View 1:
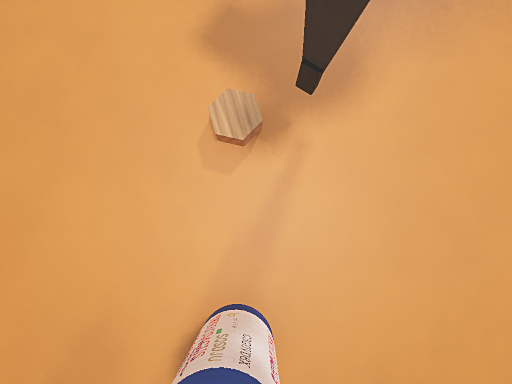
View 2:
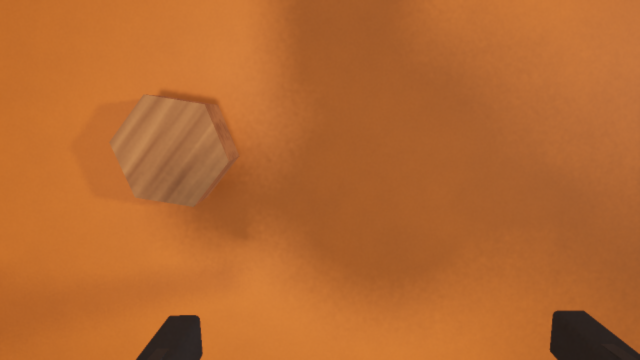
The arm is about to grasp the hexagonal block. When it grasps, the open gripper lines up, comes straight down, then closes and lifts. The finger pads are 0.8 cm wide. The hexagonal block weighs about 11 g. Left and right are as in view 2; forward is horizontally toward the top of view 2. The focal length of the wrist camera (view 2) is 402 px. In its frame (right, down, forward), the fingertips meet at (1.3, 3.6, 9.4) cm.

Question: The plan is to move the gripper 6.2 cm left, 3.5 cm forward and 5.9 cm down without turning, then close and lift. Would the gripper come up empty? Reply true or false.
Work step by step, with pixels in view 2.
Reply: Open fingertips: (78, 157) and (298, 152)
Their height above the table: 0.7 cm
Way in: clear.
The fingers overlap it by 1.0 cm from their tips.
Width at the pads: 3.9 cm
Once gripped, the pads press on it about 10° from head-on.
Weight: about 11 g
Center of mass: (178, 149), 0.3 cm horizontally from the middle of where it's gripped
The pads can hold that.
Answer: false

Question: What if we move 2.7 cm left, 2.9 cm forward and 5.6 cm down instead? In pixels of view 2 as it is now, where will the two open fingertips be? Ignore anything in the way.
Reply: (171, 176) and (396, 172)

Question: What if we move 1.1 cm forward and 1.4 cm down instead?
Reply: (216, 267) and (524, 262)

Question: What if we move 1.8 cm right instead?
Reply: (280, 336) and (630, 332)
